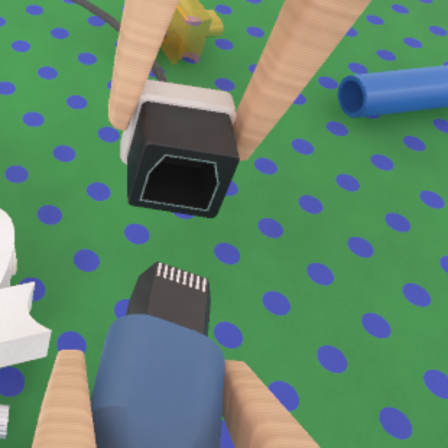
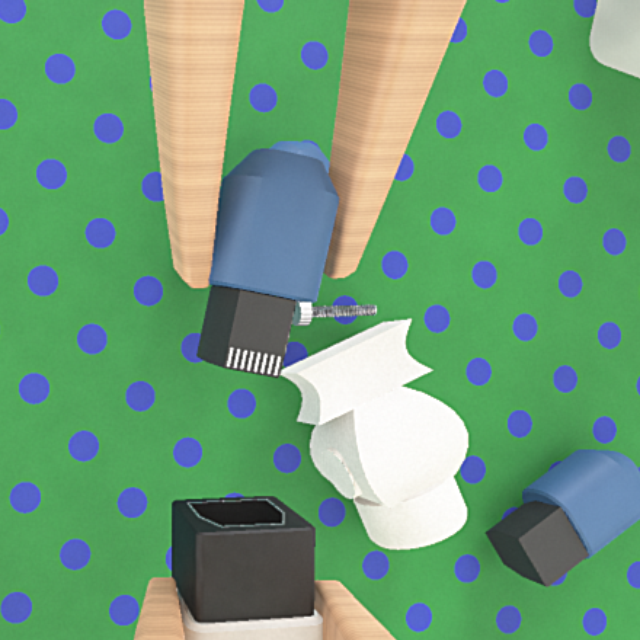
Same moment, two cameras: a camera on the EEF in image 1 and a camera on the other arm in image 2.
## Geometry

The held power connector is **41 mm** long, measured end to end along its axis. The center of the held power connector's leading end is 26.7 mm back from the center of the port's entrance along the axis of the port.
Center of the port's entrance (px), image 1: [181, 182]
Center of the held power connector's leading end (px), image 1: [172, 291]
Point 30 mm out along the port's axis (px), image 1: [193, 286]
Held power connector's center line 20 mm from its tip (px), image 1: [160, 371]
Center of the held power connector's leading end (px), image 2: [240, 368]
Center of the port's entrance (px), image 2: [239, 512]
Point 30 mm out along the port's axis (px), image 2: [240, 353]
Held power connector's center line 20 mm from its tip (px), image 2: [262, 267]
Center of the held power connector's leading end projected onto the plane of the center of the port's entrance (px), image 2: [240, 501]
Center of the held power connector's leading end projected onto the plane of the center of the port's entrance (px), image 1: [165, 200]
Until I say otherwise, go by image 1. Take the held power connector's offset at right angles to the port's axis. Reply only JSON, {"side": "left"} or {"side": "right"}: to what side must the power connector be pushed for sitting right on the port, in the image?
{"side": "right"}
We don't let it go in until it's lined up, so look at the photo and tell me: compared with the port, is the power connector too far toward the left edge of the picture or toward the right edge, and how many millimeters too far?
Toward the left edge, 4 mm
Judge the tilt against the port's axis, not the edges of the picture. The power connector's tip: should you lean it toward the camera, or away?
toward
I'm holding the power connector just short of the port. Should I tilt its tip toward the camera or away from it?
Toward the camera.
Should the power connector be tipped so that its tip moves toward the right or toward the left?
Its tip should move toward the left.
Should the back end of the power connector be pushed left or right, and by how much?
Right, 10°
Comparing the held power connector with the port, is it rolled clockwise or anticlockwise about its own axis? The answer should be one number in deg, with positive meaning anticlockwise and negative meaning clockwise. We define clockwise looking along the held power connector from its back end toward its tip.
-2
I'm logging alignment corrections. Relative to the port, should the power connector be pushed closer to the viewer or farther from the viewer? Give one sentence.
It should be pushed closer to the viewer.
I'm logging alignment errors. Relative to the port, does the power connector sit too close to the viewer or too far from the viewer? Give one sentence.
It sits too far from the viewer.
